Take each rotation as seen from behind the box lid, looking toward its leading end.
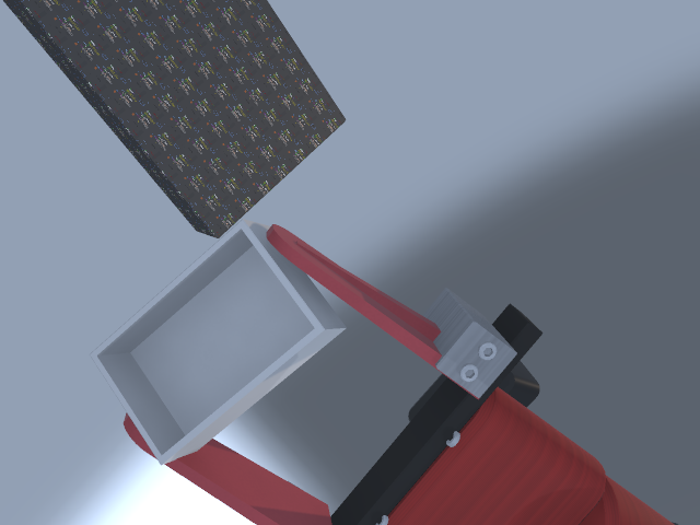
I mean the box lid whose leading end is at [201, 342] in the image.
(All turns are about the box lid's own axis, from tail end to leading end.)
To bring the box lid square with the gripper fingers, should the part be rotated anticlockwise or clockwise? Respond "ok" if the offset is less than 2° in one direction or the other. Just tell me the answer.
Clockwise
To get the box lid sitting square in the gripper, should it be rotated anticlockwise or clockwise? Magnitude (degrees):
12° clockwise
